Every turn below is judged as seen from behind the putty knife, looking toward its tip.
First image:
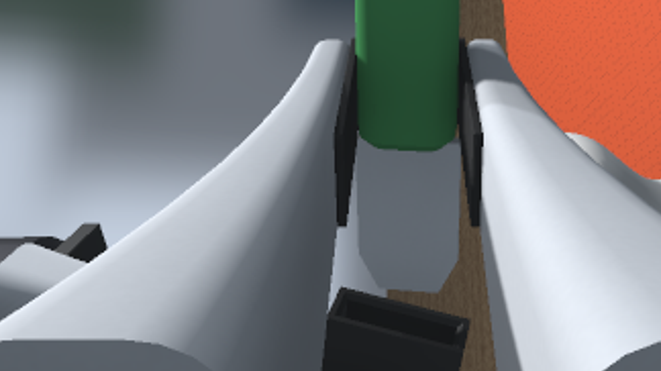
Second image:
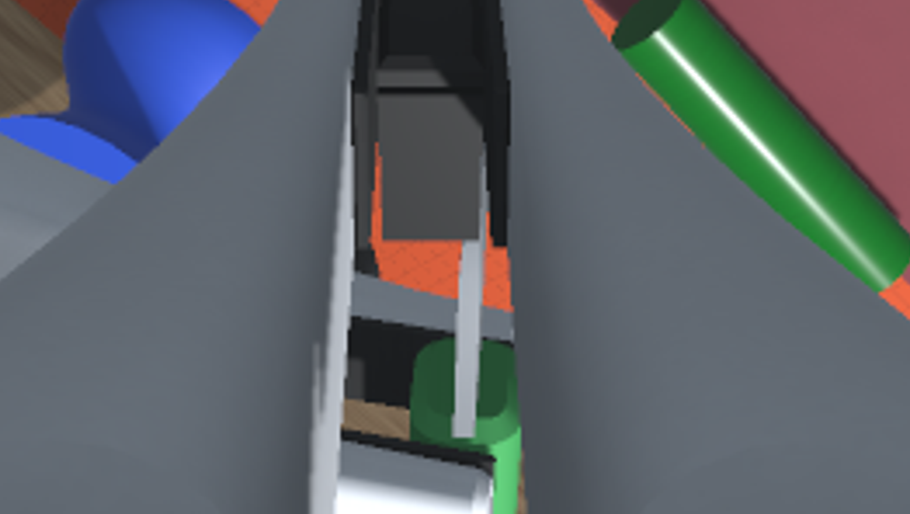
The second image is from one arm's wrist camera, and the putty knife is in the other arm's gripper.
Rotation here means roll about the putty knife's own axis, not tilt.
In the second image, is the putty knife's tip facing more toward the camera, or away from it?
toward
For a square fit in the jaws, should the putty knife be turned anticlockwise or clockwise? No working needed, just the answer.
anticlockwise
